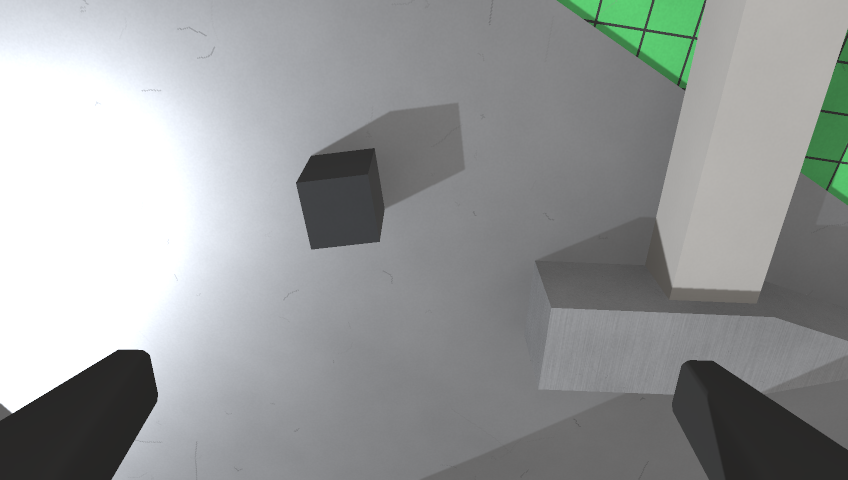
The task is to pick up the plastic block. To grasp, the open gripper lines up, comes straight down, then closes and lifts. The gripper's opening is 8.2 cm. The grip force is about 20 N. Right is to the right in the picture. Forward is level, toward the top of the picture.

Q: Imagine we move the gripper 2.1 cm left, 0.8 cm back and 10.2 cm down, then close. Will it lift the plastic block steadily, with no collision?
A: Yes.

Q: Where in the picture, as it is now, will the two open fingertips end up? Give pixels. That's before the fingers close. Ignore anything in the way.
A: (223, 189) and (485, 194)

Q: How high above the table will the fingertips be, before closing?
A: 1.2 cm

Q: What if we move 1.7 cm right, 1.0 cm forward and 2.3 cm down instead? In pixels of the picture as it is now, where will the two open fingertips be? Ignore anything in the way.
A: (289, 249) and (734, 258)

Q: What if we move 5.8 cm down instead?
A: (249, 224) and (588, 231)

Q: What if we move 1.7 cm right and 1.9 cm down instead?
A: (287, 310) and (730, 318)
